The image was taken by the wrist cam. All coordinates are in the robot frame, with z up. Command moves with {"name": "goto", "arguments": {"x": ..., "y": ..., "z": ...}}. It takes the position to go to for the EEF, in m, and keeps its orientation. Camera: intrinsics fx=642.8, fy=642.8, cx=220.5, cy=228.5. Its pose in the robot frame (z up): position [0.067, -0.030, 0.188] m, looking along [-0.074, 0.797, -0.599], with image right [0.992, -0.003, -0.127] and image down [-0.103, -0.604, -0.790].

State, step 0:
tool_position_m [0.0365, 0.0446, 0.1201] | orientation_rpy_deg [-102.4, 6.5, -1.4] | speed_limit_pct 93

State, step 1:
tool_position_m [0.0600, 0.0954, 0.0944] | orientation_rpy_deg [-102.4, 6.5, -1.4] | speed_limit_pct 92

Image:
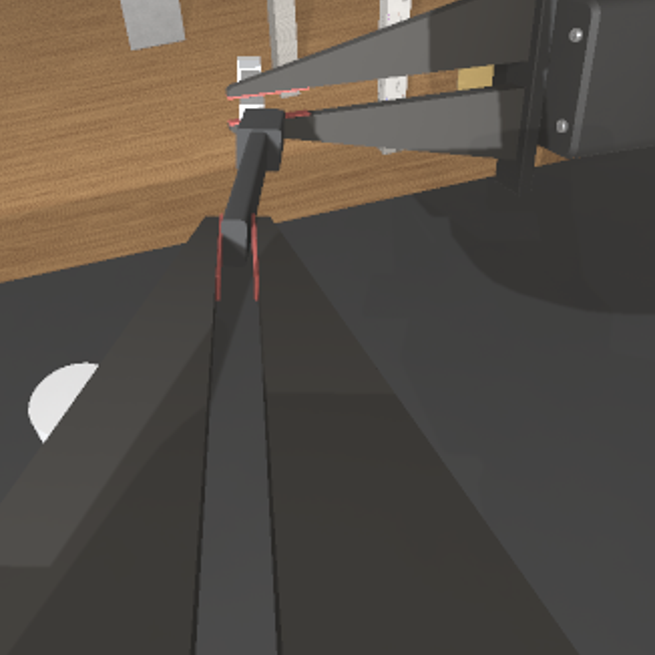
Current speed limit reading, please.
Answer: 92%
